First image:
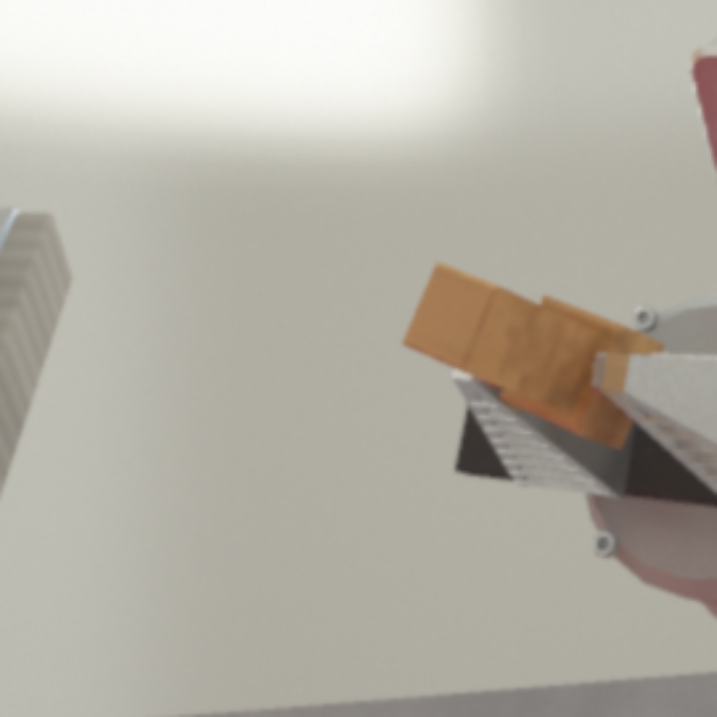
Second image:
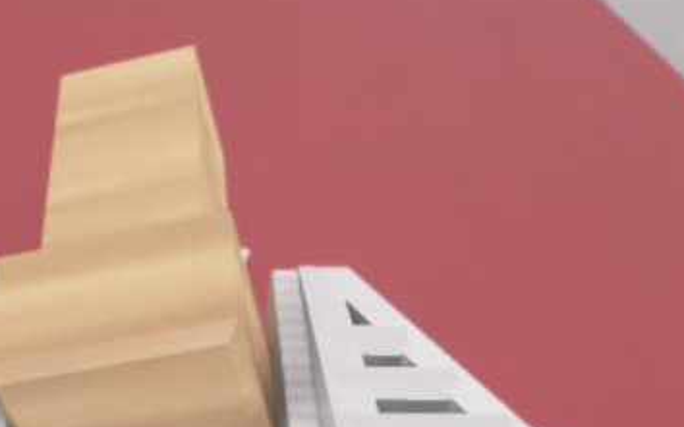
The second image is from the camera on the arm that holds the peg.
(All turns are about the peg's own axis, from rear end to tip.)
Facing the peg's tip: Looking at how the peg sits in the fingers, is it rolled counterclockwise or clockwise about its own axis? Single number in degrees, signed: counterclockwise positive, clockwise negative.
-15

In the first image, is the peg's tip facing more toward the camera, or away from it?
toward
